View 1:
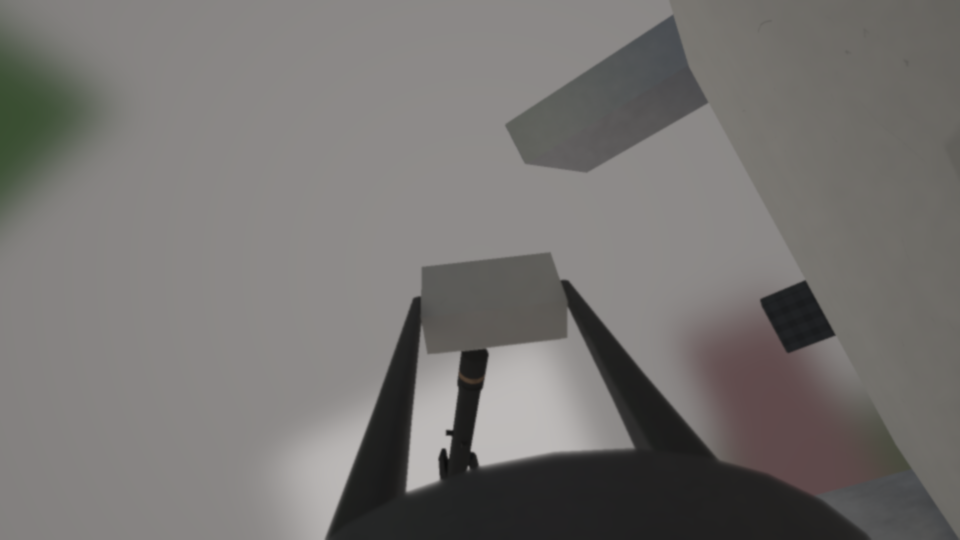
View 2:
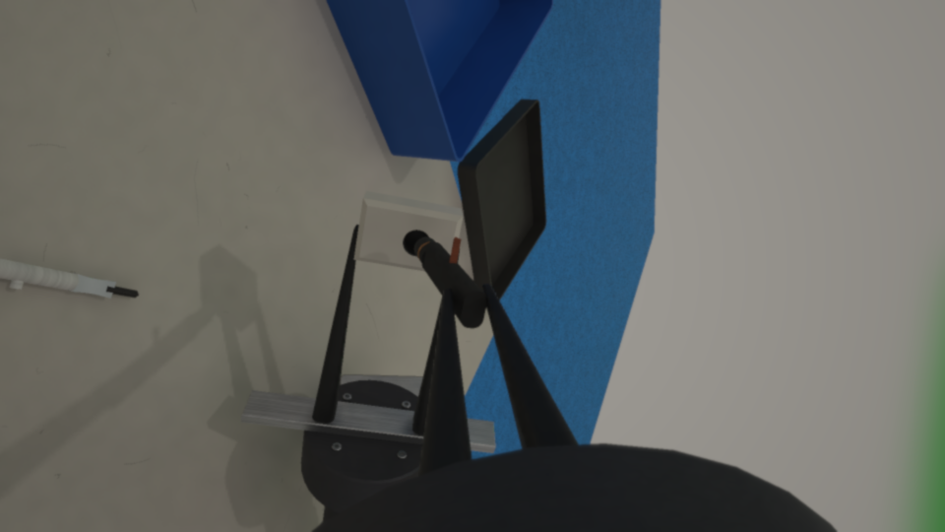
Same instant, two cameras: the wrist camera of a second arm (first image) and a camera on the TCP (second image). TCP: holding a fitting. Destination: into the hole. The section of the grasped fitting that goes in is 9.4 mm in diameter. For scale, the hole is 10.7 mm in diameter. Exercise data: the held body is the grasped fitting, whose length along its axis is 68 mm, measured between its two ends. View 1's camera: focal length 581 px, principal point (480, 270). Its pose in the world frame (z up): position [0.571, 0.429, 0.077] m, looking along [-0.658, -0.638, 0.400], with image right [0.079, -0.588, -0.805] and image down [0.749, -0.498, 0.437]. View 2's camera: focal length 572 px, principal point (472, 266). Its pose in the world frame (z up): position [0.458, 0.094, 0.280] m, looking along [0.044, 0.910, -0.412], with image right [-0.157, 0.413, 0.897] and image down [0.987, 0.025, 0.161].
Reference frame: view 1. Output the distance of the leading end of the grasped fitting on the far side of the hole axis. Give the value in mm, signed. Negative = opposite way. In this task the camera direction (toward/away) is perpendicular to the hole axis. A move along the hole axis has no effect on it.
+2.4

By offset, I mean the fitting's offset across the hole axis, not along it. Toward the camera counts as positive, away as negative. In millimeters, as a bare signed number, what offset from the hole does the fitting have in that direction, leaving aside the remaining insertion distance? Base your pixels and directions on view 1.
-2.4

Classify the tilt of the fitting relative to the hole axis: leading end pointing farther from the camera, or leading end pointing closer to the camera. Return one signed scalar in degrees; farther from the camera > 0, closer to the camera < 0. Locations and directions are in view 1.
-4

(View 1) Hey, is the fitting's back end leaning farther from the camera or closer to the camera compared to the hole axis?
Farther

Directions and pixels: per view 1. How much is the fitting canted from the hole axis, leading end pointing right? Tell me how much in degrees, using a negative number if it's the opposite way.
+11

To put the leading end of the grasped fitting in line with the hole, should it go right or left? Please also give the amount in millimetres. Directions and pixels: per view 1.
Right, 3.2 mm

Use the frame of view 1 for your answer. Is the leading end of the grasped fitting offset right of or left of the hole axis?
Left
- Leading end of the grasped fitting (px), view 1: (475, 352)
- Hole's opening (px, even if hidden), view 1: (482, 327)
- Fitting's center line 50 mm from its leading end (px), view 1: (460, 446)
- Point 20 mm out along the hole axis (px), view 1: (487, 373)
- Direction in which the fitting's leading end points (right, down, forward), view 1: [0.12, -0.80, -0.59]
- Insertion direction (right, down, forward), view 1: [-0.09, -0.84, -0.54]
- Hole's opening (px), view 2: (416, 243)
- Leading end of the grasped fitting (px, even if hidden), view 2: (425, 248)
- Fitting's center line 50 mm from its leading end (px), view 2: (458, 289)
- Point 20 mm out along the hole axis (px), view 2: (416, 258)
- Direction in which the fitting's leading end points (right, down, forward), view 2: [-0.28, -0.29, 0.91]
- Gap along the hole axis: 12.1 mm
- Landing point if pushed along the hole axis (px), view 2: (425, 239)
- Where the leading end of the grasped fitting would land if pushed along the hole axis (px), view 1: (471, 323)
